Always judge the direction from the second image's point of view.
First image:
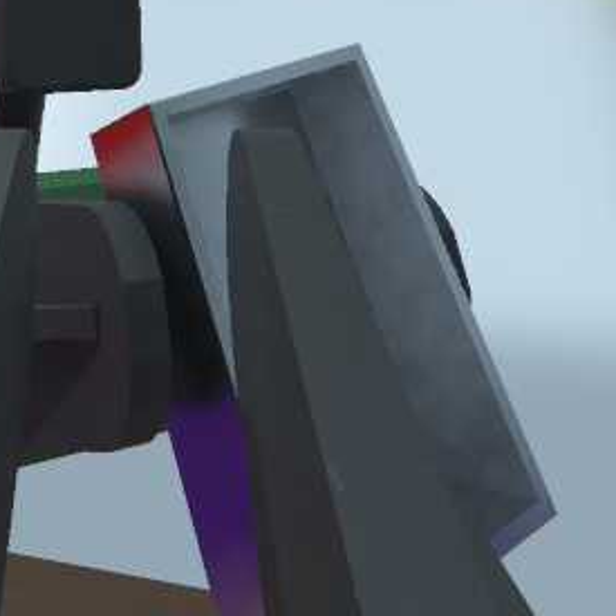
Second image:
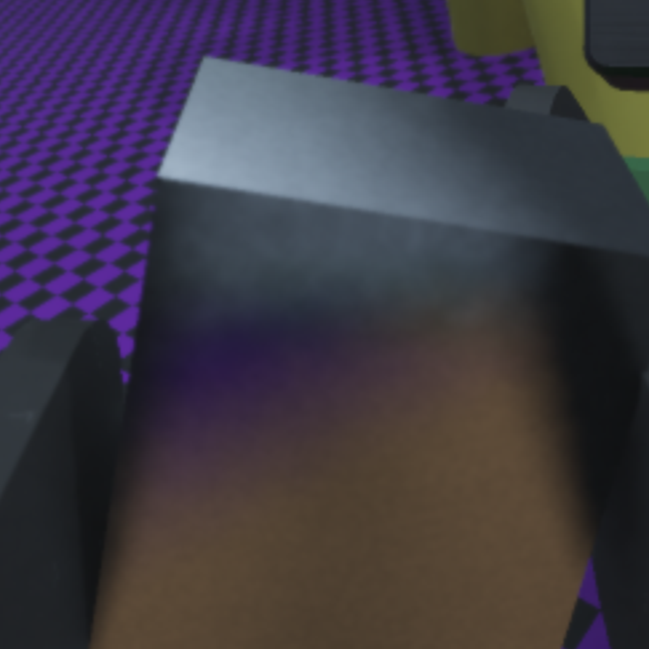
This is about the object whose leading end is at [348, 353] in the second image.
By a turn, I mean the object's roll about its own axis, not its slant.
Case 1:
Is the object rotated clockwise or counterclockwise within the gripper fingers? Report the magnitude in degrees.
clockwise, 10.5°
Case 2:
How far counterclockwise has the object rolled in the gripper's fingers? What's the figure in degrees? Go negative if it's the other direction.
-10.5
